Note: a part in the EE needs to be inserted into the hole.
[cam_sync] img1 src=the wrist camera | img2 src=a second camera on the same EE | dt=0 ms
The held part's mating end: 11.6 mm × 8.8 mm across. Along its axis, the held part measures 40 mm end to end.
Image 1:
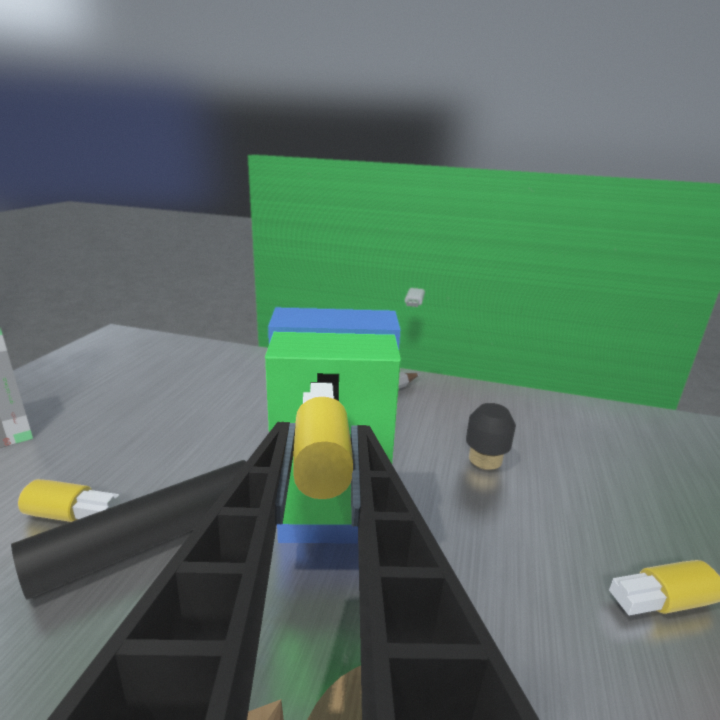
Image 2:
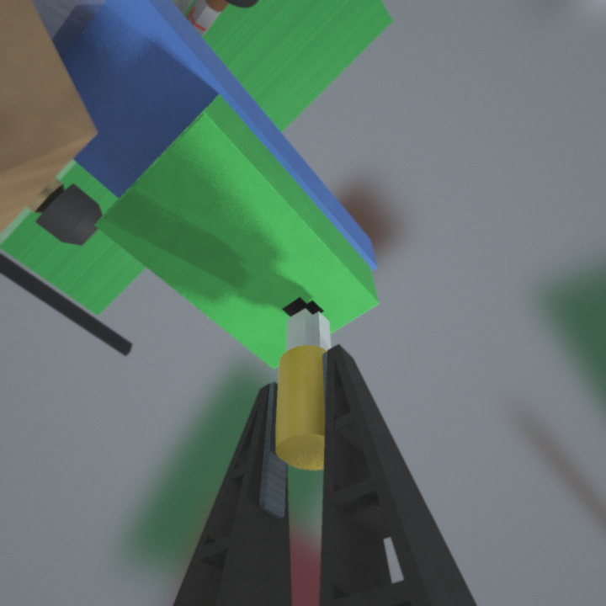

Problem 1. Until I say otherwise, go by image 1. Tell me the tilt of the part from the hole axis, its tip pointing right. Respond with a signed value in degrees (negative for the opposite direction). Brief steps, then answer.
Tip at (320, 399)
30 mm back along its center line: (322, 449)
If it were straight, that would be at (315, 457)
The difference has a component of 6.3 px right
At about 3.85 px/mm, that's 6.3 / 3.85 = 1.6 mm
Its back end leans asin(1.6 / 30) = 3° that way, so its tip points left
Answer: -3
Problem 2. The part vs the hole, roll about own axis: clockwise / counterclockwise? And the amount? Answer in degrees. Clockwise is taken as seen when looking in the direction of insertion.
2° clockwise
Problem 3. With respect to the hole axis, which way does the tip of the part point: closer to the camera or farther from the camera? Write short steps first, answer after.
Tip at (320, 399)
30 mm back along its center line: (322, 449)
If it were straight, that would be at (315, 457)
The difference has a component of 7.9 px closer to the camera
At about 3.16 px/mm, that's 7.9 / 3.16 = 2.5 mm
Its back end leans asin(2.5 / 30) = 5° that way, so its tip points farther from the camera
Answer: farther
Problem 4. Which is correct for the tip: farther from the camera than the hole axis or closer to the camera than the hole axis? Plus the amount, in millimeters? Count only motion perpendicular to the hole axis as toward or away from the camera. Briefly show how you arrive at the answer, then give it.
Image 1: tip at (320, 399), hole at (328, 389)
Image 2: tip at (308, 324), hole at (303, 315)
Let g be the gap along the axis, d the offset away from image 1's camera, and s the offset to the right in image 1
s ≈ -2.1 mm
In image 1 it looks 3.2 mm out along the axis: 0.48 g + 0.88 d + 0.01 s = 3.2
In image 2 it looks 2.6 mm out along the axis: 0.62 g - 0.63 d + 0.47 s = 2.6
Solving: g = 6.1 mm, d = 0.3 mm
Answer: 0.3 mm farther
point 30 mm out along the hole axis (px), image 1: (324, 442)
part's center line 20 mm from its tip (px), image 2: (309, 379)
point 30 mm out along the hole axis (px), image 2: (303, 389)
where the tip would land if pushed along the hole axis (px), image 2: (308, 311)
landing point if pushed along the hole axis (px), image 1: (321, 390)
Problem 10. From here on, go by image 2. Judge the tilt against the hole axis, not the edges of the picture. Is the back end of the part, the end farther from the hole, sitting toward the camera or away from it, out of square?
Away from it
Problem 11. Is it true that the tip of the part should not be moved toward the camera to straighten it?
Yes
